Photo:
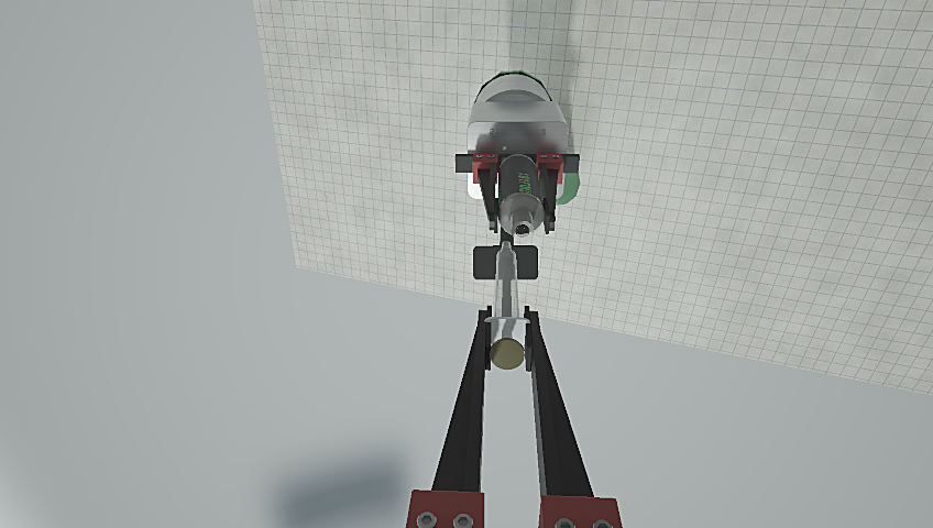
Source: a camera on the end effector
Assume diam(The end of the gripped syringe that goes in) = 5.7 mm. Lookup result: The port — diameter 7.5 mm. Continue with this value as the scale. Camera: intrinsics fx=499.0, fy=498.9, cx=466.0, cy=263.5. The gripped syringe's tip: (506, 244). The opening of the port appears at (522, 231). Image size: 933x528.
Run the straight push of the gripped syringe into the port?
No. Tilt the gripped syringe's back end 8° away from the viewer, pivoting on its tip. Shift the gripped syringe 8.7 mm to the right and 6.0 mm toward the viewer. Then push it straight in.

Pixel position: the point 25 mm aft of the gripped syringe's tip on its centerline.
(506, 262)

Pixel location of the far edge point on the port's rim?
(522, 237)

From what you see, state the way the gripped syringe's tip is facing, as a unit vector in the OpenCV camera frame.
[0.07, -0.38, 0.92]

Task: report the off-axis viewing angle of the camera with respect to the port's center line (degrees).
27

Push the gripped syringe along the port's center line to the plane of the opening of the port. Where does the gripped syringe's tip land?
(506, 242)

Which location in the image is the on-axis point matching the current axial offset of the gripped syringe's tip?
(522, 233)
